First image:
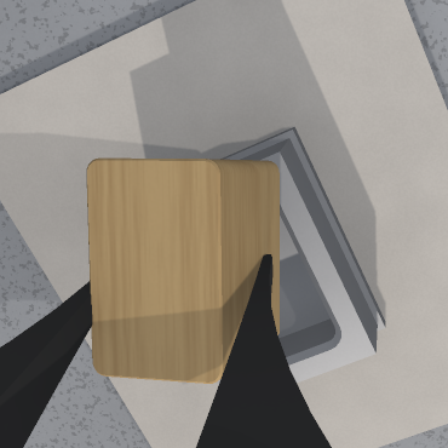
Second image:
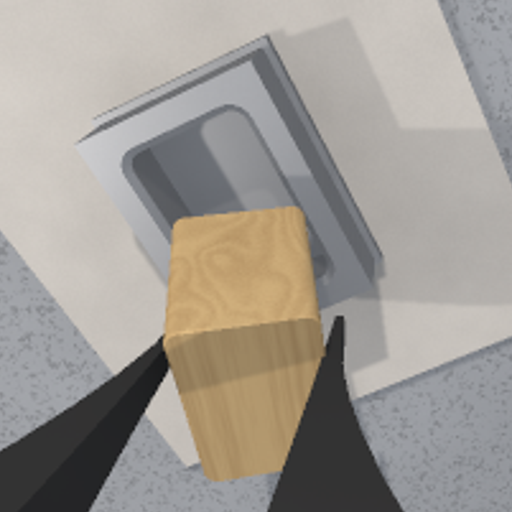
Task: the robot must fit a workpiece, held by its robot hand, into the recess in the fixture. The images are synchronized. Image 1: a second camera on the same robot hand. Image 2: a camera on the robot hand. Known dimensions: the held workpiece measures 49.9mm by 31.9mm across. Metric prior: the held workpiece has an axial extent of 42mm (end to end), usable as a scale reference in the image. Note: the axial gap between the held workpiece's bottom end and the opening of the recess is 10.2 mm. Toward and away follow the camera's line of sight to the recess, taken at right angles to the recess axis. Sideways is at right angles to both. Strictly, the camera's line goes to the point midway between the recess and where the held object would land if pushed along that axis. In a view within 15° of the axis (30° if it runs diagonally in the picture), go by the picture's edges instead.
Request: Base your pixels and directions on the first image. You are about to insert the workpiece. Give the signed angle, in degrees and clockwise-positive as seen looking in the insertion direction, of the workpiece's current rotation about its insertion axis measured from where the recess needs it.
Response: +22°
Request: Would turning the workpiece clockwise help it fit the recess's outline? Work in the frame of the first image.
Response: No.
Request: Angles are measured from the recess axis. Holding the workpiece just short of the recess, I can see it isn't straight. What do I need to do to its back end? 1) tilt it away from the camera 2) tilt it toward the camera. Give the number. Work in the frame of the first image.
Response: 1
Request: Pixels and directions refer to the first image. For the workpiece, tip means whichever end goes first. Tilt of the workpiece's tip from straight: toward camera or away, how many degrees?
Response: Away, 7°
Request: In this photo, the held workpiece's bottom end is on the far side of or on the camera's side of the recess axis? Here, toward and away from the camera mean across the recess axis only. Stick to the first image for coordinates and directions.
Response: camera's side
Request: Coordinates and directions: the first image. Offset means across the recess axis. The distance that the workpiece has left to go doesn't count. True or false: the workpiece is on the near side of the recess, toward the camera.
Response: True
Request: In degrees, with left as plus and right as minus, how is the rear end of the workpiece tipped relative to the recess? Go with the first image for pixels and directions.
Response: +14°
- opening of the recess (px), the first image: [253, 287]
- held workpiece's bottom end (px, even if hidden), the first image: [225, 250]
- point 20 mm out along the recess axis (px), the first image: [240, 316]
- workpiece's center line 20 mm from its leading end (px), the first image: [195, 259]
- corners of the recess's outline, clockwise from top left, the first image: [164, 233], [265, 190], [339, 340], [242, 376]
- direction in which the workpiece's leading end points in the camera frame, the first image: [0.20, -0.10, 0.98]
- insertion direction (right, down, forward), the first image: [0.04, -0.33, 0.94]
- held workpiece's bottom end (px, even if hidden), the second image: [253, 289]
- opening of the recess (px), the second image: [232, 220]
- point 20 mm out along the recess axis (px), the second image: [217, 251]
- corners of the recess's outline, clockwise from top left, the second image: [122, 161], [237, 107], [332, 275], [228, 319]
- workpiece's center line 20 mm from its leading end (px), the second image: [255, 340]
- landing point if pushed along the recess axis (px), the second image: [258, 273]
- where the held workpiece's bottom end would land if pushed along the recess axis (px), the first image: [233, 238]
